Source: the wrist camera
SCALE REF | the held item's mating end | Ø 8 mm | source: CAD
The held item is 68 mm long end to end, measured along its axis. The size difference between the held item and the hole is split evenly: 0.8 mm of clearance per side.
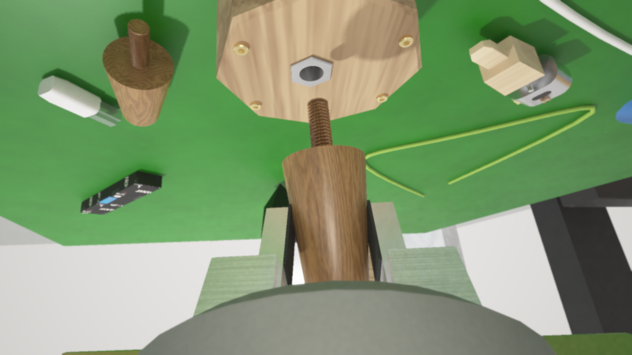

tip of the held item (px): [317, 102]
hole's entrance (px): [311, 73]
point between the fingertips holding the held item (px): [329, 216]
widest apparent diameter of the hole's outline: 25 px
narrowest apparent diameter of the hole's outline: 15 px
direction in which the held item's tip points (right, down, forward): [-0.09, -0.95, 0.29]
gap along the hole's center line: 14 mm
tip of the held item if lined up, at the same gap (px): [314, 105]
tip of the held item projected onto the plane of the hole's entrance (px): [313, 70]
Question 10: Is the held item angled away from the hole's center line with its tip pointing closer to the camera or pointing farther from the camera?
closer
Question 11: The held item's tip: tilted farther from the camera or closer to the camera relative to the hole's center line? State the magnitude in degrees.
closer, 2.1°
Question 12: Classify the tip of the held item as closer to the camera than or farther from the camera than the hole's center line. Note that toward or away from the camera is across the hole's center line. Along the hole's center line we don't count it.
closer
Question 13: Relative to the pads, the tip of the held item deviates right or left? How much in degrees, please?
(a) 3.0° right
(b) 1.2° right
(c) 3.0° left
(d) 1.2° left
c
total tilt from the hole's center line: 2.1°
